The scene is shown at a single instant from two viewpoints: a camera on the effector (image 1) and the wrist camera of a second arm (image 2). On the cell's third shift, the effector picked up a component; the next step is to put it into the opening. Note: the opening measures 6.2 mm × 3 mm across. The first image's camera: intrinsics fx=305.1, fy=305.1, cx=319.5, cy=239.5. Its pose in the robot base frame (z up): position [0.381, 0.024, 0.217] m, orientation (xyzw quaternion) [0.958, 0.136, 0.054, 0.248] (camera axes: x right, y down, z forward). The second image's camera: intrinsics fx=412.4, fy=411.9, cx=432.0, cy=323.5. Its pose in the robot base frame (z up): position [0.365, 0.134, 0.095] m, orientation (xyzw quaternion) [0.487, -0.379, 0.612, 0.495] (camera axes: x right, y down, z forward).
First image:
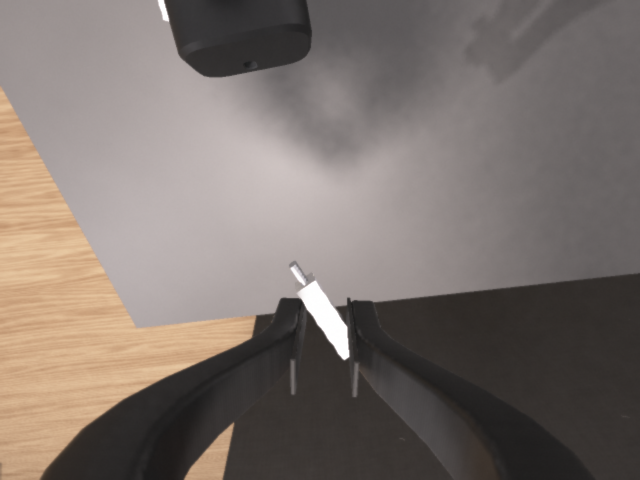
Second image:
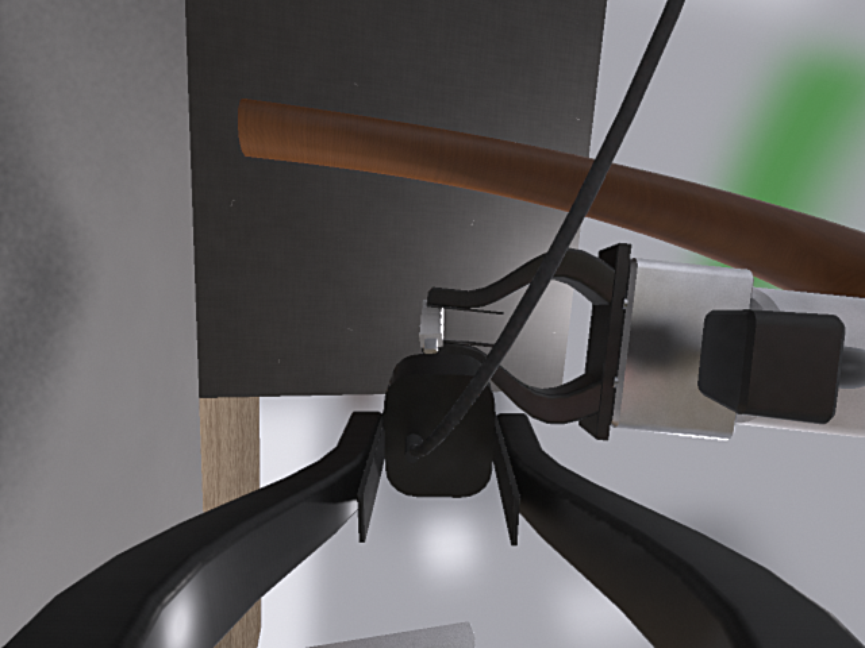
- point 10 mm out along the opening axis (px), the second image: [419, 397]
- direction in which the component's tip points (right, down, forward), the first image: [-0.53, -0.82, -0.23]
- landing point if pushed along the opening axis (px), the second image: [425, 415]
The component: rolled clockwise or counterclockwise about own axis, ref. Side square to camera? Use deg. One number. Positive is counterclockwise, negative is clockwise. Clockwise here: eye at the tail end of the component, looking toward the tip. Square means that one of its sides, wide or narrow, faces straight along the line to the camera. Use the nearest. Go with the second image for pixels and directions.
-8
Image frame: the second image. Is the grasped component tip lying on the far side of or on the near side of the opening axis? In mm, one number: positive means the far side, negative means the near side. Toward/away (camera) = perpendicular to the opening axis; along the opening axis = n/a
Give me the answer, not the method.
0.6
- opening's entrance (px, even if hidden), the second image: [417, 412]
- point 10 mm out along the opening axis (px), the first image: [259, 103]
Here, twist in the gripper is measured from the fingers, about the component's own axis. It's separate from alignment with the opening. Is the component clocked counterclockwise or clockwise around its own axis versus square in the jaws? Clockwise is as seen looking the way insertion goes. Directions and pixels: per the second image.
clockwise
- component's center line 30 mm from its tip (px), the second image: [432, 311]
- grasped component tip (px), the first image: [292, 264]
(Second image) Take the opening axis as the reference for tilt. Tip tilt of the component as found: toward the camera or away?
As found, the tip is tilted 21° away from the camera.
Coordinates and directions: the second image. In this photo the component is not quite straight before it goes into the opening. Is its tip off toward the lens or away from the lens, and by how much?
Away from the lens, 21°
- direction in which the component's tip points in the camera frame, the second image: [-0.03, 0.57, -0.82]
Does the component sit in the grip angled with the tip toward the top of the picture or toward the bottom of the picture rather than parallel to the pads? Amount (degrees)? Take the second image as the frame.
down, 33°
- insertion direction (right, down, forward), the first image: [-0.19, -0.95, -0.26]
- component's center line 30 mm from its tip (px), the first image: [340, 333]
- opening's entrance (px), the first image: [250, 65]
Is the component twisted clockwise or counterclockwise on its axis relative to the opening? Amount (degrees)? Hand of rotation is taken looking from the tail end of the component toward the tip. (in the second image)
clockwise, 5°
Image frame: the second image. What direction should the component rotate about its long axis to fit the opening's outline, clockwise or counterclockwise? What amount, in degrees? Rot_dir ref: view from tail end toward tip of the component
counterclockwise, 5°
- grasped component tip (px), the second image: [430, 351]
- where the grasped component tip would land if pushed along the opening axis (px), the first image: [246, 63]
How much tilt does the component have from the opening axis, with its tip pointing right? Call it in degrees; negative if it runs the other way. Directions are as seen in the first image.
-21
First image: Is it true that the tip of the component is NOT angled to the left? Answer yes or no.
no
